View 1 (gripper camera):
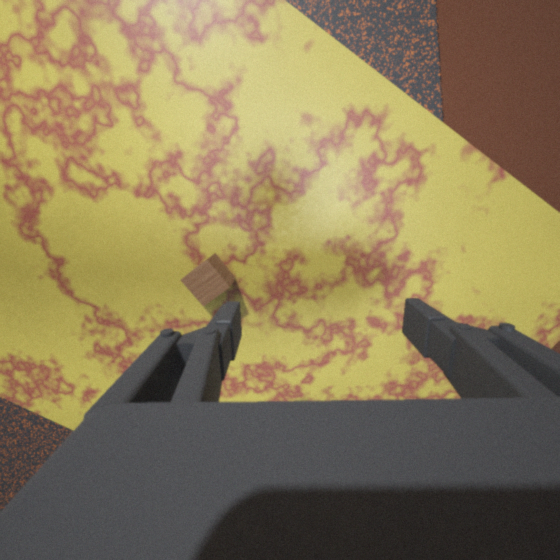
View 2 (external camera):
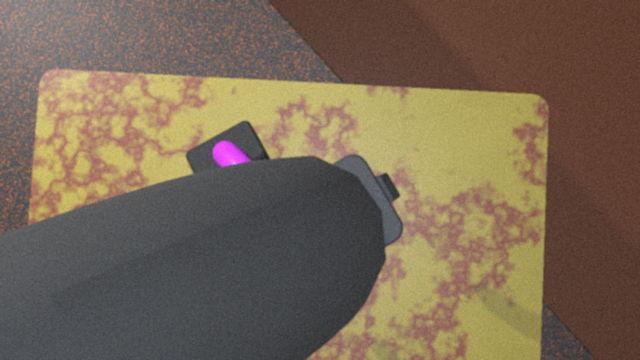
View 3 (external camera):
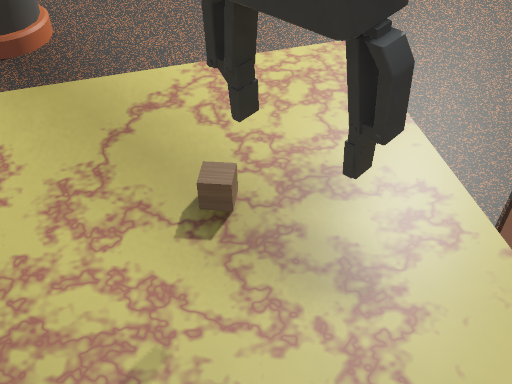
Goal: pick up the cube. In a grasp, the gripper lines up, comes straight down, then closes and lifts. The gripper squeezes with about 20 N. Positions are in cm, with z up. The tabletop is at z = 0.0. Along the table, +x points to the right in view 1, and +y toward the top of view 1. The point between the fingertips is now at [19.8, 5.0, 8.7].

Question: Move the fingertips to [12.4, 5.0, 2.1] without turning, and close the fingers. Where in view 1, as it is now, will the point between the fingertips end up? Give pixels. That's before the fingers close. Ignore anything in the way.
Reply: [205, 279]

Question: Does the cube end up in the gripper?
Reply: Yes.
